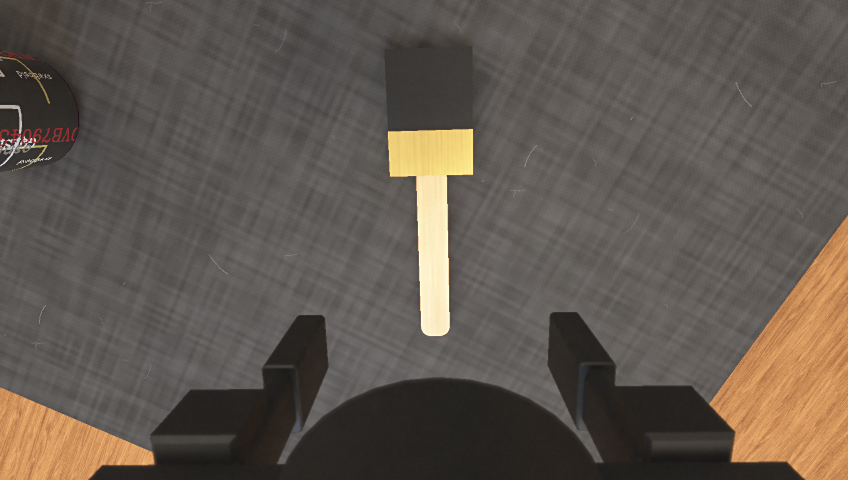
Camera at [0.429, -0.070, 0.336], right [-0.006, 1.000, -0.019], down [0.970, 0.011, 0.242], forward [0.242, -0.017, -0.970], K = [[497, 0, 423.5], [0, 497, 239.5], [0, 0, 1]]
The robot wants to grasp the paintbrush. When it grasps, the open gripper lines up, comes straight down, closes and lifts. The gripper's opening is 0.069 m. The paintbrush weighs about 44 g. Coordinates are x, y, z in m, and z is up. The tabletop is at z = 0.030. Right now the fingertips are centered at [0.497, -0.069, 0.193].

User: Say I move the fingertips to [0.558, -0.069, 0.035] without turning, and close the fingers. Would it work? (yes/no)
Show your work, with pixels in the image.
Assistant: Open fingertips: [381, 321] and [487, 320]
Their height above the table: 0.005 m
Way in: clear.
The fingers overlap it by 0.007 m from their tips.
Width at the pads: 0.017 m
Once gripped, the pads press on it head-on.
Weight: about 44 g
Center of mass: [431, 170], 0.099 m horizontally from the middle of where it's gripped
The pads can hold that.
Answer: yes
